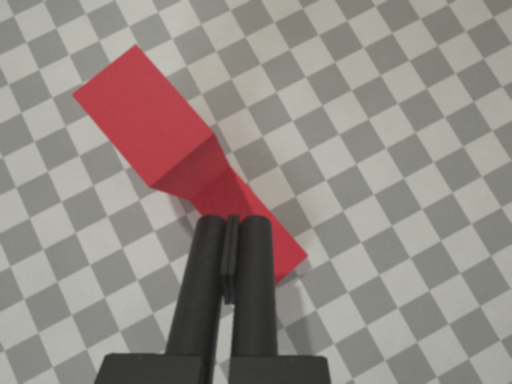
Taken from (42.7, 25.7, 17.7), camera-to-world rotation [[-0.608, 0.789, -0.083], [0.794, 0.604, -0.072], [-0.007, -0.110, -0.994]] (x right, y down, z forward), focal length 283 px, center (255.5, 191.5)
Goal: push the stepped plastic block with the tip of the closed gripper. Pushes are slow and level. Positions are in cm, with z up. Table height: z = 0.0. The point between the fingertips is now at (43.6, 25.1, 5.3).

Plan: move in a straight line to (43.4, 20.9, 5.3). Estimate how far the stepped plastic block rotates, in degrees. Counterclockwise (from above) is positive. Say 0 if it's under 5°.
-21

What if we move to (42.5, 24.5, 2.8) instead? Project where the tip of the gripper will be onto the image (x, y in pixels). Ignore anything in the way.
(242, 206)

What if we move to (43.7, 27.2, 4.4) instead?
(271, 261)

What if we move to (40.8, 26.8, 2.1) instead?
(295, 207)
